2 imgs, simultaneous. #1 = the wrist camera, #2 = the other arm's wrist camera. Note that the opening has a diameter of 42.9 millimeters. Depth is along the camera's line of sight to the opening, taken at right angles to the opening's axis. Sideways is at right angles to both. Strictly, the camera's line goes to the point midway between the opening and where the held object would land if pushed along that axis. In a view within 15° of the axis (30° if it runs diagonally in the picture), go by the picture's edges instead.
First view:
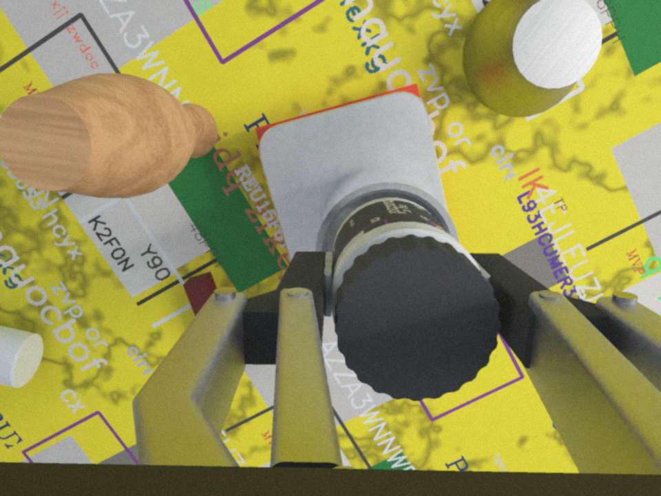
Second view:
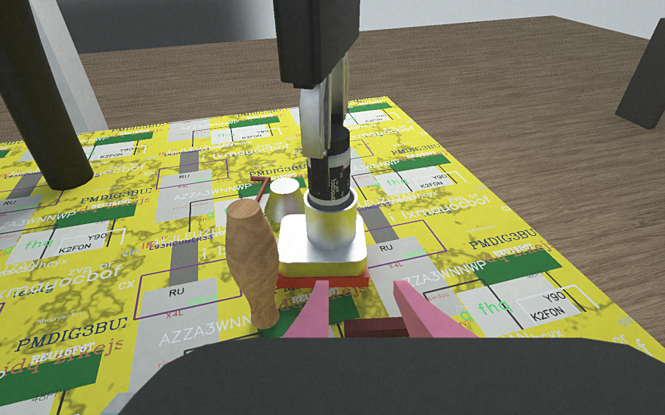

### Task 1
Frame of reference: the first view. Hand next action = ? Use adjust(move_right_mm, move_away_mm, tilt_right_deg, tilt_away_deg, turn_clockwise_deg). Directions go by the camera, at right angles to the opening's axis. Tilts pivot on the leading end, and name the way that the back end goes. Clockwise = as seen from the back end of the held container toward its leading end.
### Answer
adjust(-0.8, 1.0, 0, 0, 0)
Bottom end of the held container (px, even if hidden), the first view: [388, 251]
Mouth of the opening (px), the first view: [386, 254]
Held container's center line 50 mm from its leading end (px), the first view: [408, 305]
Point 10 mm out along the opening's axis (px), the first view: [390, 262]
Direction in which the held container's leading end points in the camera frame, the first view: [0.03, -0.25, 0.97]
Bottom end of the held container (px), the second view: [329, 195]
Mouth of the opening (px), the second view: [330, 196]
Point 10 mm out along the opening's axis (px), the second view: [330, 187]
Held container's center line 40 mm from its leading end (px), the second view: [328, 157]
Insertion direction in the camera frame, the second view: [0.02, 0.79, 0.61]
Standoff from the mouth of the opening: 1 mm
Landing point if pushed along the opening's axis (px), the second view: [329, 196]
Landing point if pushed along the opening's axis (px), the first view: [388, 250]
